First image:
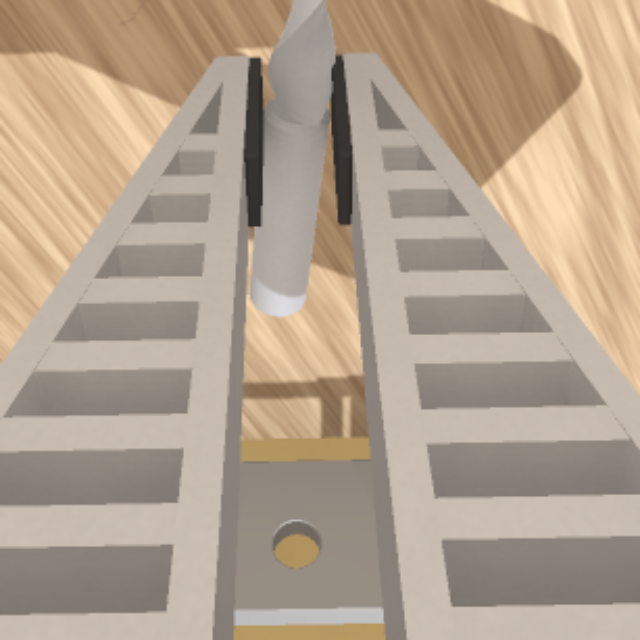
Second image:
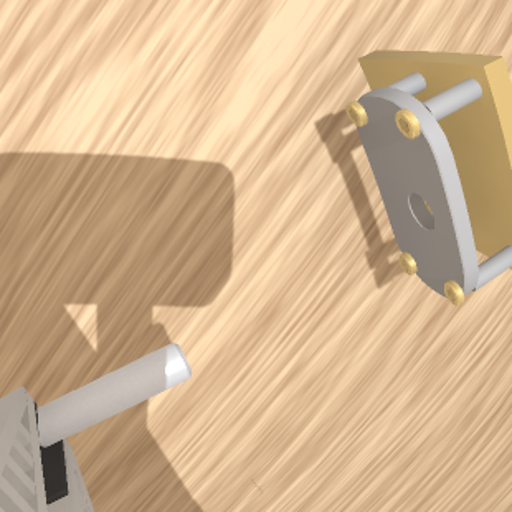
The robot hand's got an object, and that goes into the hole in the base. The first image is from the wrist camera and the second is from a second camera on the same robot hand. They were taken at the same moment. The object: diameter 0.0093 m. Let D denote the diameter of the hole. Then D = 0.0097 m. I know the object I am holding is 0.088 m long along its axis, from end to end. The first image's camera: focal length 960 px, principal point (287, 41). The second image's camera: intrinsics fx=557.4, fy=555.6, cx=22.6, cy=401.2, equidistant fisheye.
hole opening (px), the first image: (296, 543)
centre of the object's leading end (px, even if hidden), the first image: (277, 297)
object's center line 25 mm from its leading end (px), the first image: (289, 184)
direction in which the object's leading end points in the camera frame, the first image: [-0.08, 0.82, 0.56]
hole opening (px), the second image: (421, 212)
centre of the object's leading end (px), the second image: (184, 358)
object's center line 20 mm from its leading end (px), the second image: (108, 396)
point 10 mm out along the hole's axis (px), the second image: (391, 229)
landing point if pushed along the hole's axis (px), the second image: (423, 218)
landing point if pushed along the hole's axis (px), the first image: (287, 545)
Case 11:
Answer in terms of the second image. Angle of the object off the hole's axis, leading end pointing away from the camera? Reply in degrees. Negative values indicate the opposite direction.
+5.3
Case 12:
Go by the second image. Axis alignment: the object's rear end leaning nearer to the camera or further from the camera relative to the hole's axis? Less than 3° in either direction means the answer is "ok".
nearer
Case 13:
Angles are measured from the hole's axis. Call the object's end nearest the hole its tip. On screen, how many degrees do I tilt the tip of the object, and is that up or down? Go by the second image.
3.5°, up
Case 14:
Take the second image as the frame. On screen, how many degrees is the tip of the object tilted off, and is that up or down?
3.5°, down
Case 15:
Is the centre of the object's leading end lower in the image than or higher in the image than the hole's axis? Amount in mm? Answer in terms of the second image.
2 mm lower
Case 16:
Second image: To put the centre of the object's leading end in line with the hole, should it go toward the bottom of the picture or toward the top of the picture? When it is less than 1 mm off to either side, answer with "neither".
up
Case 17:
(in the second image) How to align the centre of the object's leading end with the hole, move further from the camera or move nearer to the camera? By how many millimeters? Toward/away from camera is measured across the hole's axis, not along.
1 mm nearer
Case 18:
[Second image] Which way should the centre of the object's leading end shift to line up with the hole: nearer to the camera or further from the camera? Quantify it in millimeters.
1 mm nearer
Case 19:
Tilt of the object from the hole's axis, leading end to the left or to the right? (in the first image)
left
